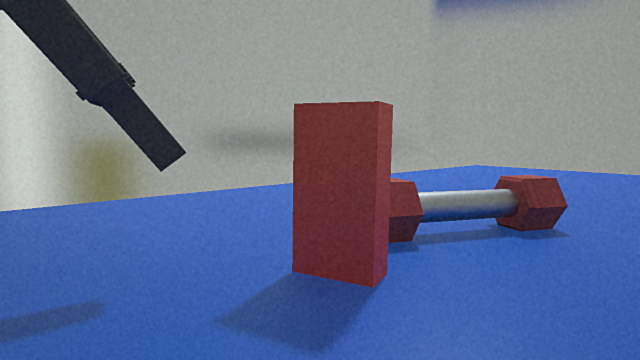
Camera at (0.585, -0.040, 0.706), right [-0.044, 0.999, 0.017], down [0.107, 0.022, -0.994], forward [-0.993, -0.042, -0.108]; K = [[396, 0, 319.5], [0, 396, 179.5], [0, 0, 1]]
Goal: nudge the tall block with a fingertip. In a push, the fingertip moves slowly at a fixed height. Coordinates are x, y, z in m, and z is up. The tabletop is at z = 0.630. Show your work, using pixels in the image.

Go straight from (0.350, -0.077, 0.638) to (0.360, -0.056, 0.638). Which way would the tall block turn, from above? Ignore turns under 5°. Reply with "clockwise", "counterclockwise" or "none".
Center of mass: (341, 190)
Path: (273, 247) to (307, 253)
The line of the push goes through the center of mass.
That leaves almost no lever to turn it.
Answer: none
